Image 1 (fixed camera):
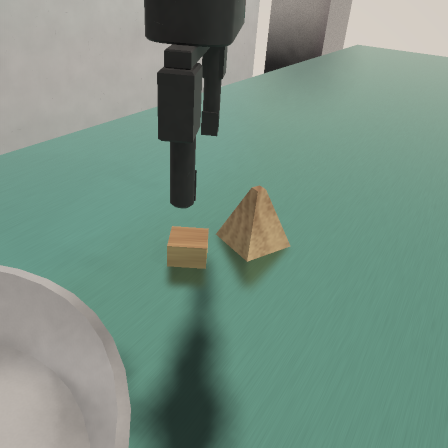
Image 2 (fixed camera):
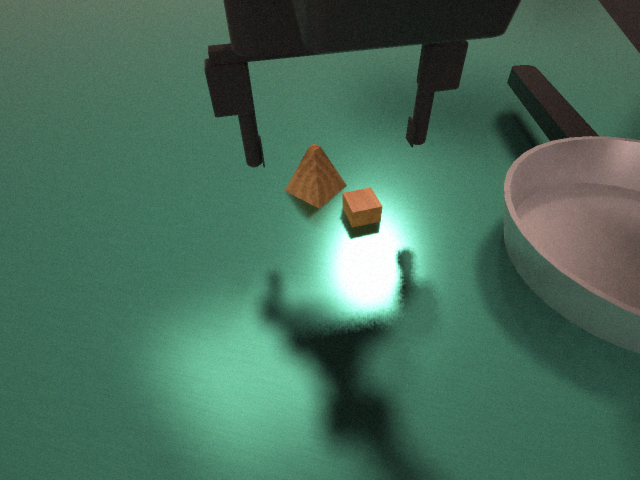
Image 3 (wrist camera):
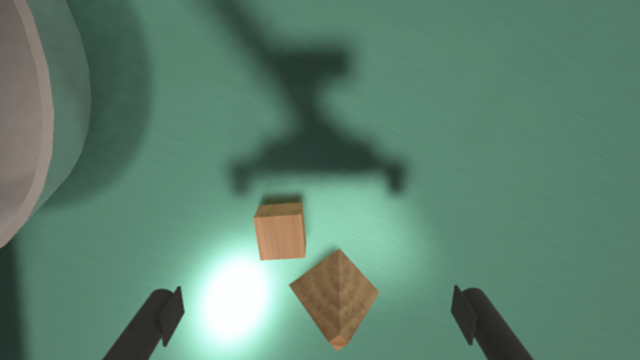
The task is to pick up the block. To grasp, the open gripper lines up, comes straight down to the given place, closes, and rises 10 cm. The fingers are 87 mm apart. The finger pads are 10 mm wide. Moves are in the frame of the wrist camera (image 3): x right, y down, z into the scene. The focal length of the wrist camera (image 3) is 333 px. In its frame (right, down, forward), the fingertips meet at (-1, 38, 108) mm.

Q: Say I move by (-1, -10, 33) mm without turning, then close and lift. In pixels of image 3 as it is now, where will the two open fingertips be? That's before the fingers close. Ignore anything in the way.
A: (212, 246) and (418, 246)

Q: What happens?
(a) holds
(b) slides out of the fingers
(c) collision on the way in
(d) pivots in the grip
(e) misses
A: e

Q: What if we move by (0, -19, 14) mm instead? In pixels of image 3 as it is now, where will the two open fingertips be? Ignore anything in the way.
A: (199, 234) and (436, 233)

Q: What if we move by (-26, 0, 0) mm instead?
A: (101, 299) and (371, 298)

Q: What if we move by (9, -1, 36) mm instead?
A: (238, 268) and (440, 267)
